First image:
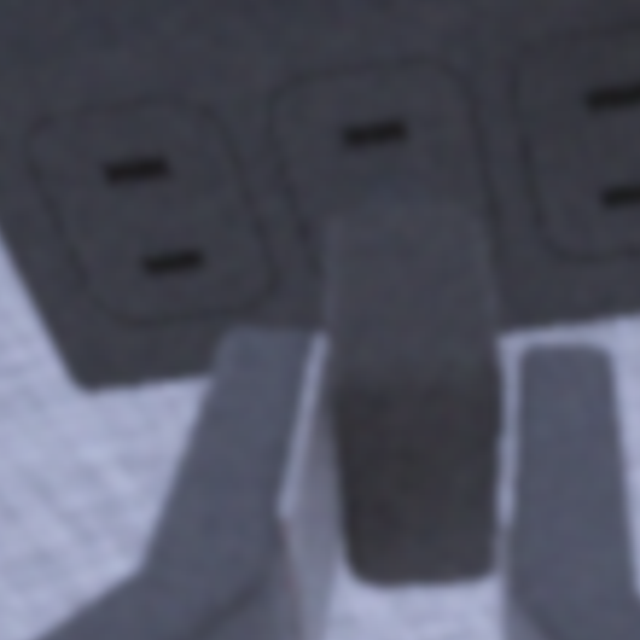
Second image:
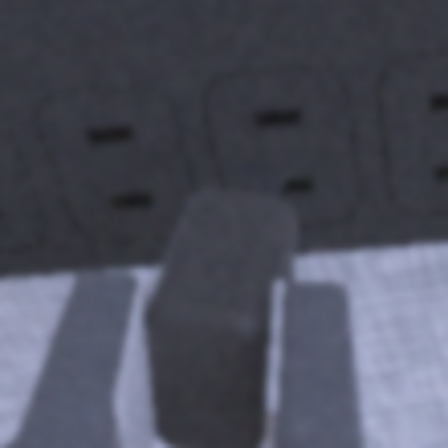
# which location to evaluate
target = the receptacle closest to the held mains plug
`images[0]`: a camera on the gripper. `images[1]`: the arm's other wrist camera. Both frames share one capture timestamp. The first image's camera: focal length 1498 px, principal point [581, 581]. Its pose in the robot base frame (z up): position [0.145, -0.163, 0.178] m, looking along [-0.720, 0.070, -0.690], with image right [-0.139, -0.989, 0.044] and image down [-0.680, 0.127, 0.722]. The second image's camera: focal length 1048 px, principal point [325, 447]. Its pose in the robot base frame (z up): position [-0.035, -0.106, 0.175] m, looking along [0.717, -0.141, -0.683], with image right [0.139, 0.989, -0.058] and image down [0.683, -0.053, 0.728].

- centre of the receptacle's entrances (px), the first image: [388, 182]
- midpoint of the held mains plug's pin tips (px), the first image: [399, 228]
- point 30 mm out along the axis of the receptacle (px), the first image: [375, 340]
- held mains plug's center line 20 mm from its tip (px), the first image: [409, 336]
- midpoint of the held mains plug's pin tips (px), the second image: [266, 202]
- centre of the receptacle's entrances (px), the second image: [284, 153]
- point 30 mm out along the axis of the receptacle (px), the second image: [266, 264]
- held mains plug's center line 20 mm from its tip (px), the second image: [240, 281]
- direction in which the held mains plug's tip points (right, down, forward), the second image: [0.15, -0.73, 0.67]
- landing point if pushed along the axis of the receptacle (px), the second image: [273, 161]
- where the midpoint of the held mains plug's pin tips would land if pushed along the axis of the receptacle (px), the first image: [403, 170]
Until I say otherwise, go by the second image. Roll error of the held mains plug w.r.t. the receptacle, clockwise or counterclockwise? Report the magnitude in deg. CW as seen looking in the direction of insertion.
11° clockwise
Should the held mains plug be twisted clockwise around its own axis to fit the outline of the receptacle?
no
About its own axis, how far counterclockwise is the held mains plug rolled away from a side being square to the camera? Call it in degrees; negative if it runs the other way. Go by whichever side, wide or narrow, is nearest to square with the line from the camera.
15
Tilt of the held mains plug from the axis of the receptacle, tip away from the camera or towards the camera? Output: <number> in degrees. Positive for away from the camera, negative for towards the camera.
-1
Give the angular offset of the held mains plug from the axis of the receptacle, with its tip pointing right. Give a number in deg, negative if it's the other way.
5
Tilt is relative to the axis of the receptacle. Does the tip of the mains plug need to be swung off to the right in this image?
No.
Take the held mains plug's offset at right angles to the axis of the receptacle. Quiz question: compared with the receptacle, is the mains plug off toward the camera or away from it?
Away from it
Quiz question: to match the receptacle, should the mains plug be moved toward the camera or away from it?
Toward it
